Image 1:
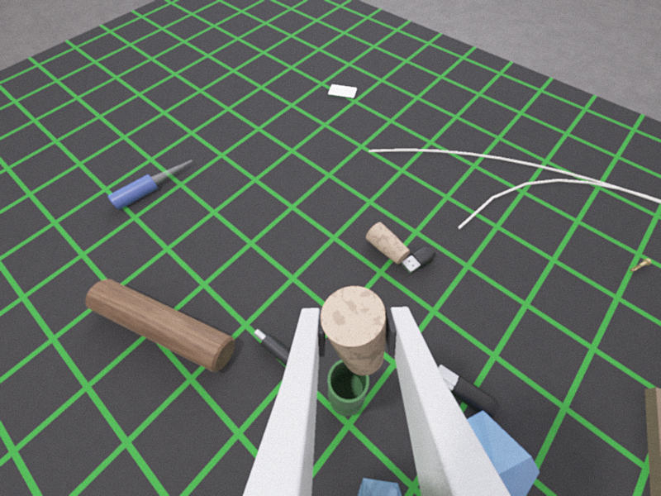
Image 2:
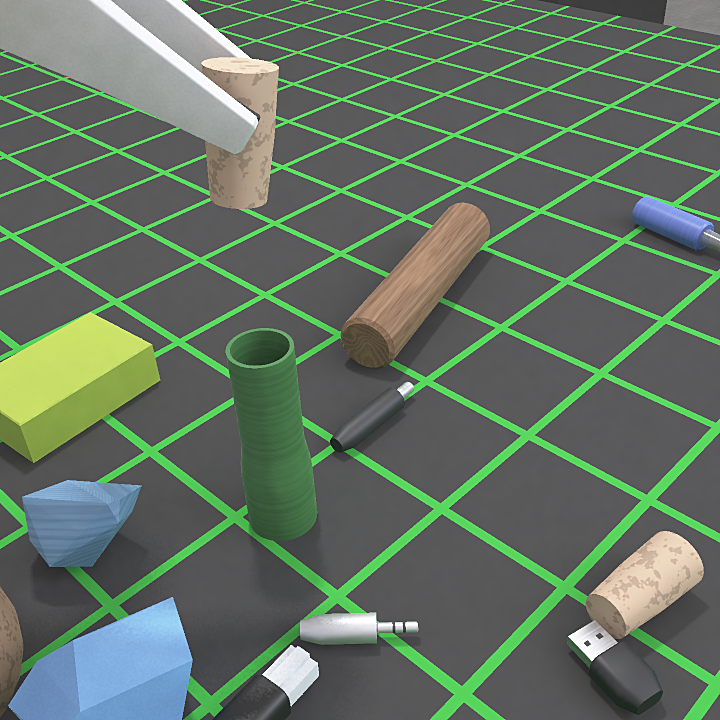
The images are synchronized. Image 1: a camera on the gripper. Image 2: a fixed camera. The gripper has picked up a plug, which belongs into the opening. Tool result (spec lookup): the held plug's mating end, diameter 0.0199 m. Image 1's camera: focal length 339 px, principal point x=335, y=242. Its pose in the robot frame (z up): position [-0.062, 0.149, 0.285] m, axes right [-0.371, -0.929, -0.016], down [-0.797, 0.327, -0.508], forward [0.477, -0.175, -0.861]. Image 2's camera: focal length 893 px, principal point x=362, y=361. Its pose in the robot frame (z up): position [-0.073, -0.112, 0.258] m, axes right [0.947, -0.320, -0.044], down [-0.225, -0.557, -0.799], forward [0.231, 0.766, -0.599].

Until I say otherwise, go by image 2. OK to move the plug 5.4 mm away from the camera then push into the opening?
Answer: No. Swing the plug's rear end 8.3° left and 6.6° towards the camera, pivoting on its bottom. Then make that move, and slide it straight in.
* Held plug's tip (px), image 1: x=363, y=354
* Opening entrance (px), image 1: x=348, y=379
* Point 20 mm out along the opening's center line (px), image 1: x=349, y=373
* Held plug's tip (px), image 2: x=238, y=199
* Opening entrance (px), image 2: x=259, y=347
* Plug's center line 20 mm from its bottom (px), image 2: x=239, y=131
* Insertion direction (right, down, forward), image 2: [0.04, 0.80, 0.60]
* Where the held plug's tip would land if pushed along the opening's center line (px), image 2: x=260, y=356
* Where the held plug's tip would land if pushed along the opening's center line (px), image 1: x=357, y=377
